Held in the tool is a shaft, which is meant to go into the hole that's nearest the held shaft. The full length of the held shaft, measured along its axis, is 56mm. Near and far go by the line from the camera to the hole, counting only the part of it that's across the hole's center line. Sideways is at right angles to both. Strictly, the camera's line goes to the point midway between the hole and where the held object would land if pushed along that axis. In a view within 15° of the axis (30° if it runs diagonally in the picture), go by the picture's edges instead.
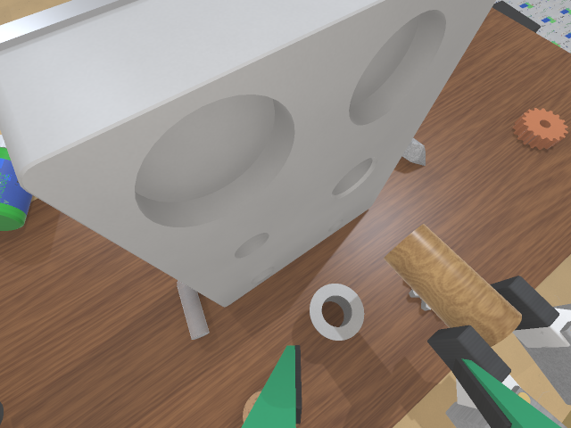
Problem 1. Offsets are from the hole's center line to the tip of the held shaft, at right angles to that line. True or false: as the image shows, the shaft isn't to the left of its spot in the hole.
False
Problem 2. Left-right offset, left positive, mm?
3.4 mm
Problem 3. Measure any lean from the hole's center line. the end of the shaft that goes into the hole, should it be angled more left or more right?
right
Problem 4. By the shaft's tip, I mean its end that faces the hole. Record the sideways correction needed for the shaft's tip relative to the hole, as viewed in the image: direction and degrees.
Right, 3°
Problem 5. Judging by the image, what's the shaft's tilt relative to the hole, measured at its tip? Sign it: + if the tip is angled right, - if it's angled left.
-3°
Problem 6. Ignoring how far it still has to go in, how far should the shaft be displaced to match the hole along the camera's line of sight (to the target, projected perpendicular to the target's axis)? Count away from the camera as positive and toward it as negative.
-3.5 mm
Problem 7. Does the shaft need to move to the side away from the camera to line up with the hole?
No
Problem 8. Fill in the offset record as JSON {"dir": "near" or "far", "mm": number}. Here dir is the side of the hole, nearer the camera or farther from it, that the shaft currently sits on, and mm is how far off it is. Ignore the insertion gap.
{"dir": "far", "mm": 3.5}
